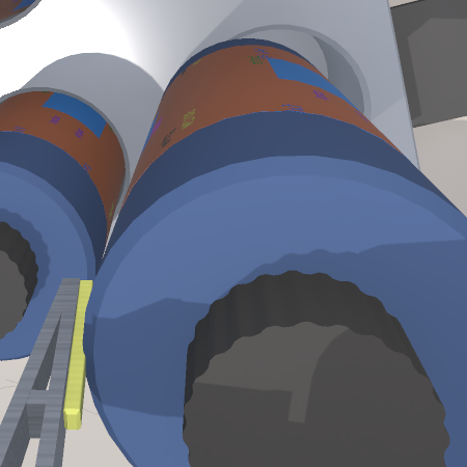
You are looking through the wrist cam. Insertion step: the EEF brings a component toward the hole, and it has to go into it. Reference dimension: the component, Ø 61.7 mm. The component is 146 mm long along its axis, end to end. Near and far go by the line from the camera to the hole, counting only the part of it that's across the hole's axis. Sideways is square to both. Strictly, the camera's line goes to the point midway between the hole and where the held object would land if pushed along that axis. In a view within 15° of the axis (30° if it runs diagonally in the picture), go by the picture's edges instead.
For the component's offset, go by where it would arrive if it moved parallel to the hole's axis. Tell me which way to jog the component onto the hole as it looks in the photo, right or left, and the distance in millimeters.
Right, 11.4 millimeters
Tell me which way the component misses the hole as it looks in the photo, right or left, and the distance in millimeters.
Left, 11.4 millimeters
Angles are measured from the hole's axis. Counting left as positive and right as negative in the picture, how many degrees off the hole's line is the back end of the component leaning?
1.6°
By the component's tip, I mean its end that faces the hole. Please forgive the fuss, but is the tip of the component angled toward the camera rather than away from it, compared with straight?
No
